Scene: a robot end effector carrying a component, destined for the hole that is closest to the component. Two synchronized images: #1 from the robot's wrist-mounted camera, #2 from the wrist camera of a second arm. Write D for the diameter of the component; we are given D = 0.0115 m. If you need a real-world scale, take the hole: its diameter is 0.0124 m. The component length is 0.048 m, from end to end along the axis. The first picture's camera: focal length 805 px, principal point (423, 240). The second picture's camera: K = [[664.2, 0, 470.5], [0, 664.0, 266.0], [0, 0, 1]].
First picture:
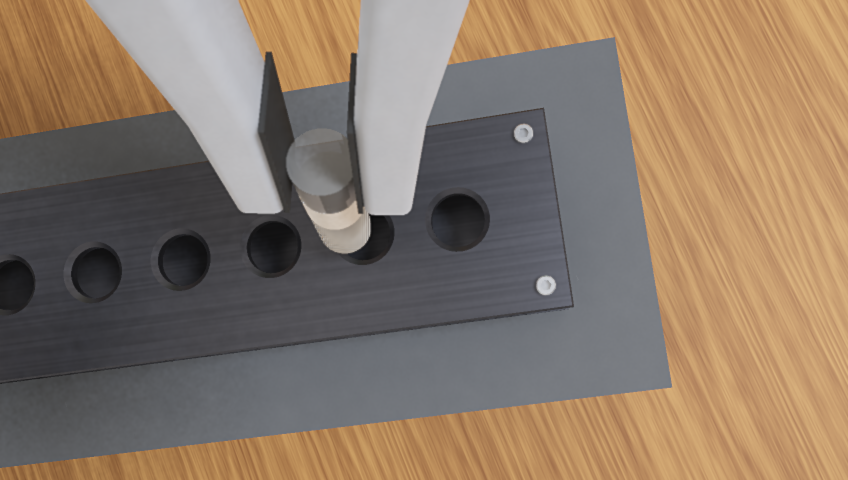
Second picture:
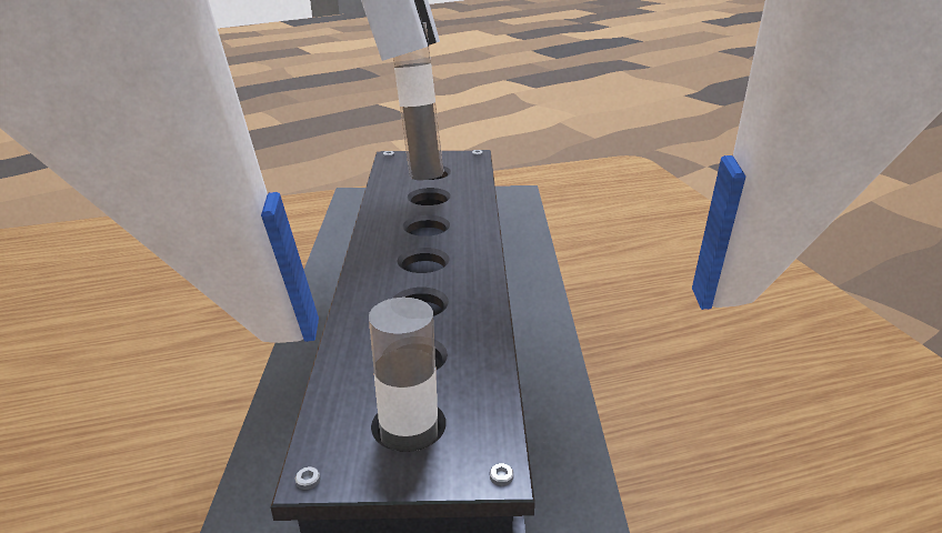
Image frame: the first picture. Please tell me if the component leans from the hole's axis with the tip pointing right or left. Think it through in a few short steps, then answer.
Tip at (345, 228)
30 mm back along its center line: (332, 191)
If it were straight, that would be at (309, 209)
The difference has a component of 21.2 px right
At about 5.32 px/mm, that's 21.2 / 5.32 = 4.0 mm
Its rear end leans asin(4.0 / 30) = 8° that way, so its tip points left
Answer: left

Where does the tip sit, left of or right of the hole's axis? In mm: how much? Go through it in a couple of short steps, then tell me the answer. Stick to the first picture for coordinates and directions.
Tip at (345, 228), hole at (362, 233)
Gap along the axis ≈ 8.4 mm
Pushed straight in, it lands at (353, 233)
Its miss has a component of 9.6 px left
Scale that way ≈ 4.27 px/mm
Offset = 9.6 / 4.27 = 2.2 mm
Answer: left, 2.2 mm

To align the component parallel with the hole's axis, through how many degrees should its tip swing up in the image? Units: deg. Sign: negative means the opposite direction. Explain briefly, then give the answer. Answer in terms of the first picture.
Tip at (345, 228)
30 mm back along its center line: (332, 191)
If it were straight, that would be at (309, 209)
The difference has a component of 17.8 px up in the image
At about 5.38 px/mm, that's 17.8 / 5.38 = 3.3 mm
Its rear end leans asin(3.3 / 30) = 6° that way, so its tip points down in the image
Answer: 6
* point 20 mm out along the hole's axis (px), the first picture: (343, 221)
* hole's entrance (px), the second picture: (428, 196)
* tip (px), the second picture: (426, 176)
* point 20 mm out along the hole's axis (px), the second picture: (426, 140)
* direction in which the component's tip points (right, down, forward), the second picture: [0.10, 0.92, 0.37]
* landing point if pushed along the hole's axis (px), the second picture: (427, 199)
